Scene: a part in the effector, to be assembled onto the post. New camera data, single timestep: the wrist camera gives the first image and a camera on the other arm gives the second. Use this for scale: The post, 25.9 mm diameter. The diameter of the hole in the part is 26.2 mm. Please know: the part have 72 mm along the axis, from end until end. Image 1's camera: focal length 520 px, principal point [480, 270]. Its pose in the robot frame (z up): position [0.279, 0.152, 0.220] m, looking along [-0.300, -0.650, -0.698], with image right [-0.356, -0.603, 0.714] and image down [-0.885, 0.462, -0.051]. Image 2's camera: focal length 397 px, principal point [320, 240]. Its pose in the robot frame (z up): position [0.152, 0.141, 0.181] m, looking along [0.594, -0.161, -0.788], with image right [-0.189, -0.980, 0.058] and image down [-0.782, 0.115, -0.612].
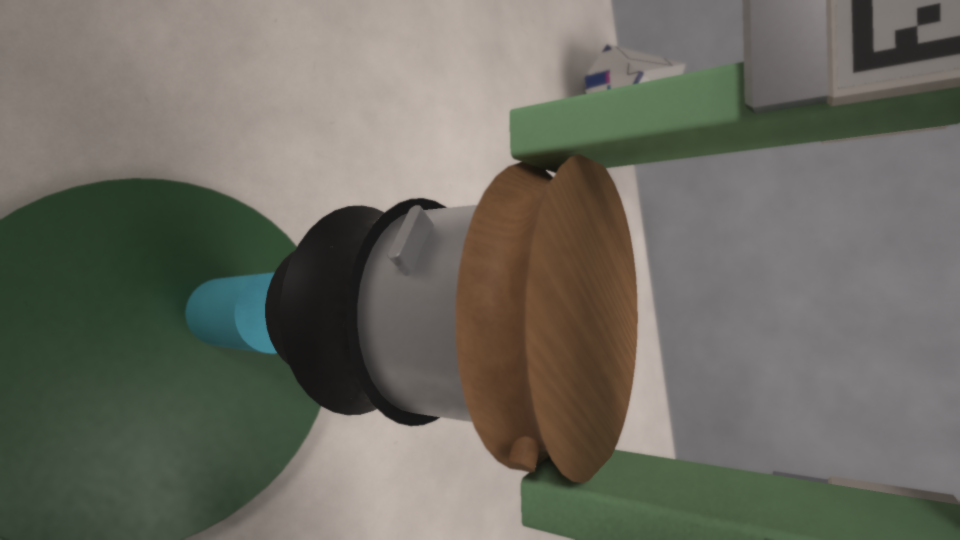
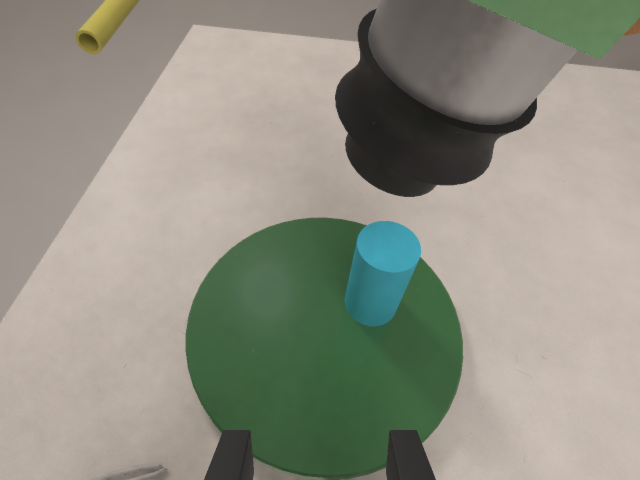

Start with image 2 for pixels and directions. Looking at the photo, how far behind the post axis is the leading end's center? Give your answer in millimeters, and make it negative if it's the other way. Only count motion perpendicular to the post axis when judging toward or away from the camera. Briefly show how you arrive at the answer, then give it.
Image 2: leading end at [393, 156], post at [389, 245]
Image 1: leading end at [320, 307], post at [276, 312]
Let g be the gap along the axis, d the offset away from image 2's camera, and s the offset to the right in image 2
s ≈ -7.3 mm
In image 2 it looks 27.8 mm out along the axis: 0.63 g + 0.77 d + 0.03 s = 27.8
In image 1 it looks -1.4 mm across the axis (down is positive): -1.0 d - 0.05 s = -1.4
Solving: g = 42.3 mm, d = 1.8 mm
Final answer: 1.8

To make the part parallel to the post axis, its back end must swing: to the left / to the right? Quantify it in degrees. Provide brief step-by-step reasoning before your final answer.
Leading end at [393, 156]
30 mm back along its center line: [440, 77]
If it were straight, that would be at [416, 68]
The difference has a component of 26.0 px to the right
At about 3.86 px/mm, that's 26.0 / 3.86 = 6.7 mm
Its back end leans asin(6.7 / 30) = 13° that way, so its leading end points to the left
Final answer: left, 13 degrees

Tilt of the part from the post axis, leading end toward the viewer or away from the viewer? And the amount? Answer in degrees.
away, 1 degree
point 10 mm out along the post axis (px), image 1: [290, 312]
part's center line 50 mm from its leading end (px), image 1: [489, 311]
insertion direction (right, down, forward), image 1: [-0.71, 0.05, 0.70]
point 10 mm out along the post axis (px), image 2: [394, 229]
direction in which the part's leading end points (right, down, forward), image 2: [-0.26, 0.52, 0.81]
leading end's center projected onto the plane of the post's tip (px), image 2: [372, 236]
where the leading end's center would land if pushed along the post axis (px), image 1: [253, 307]
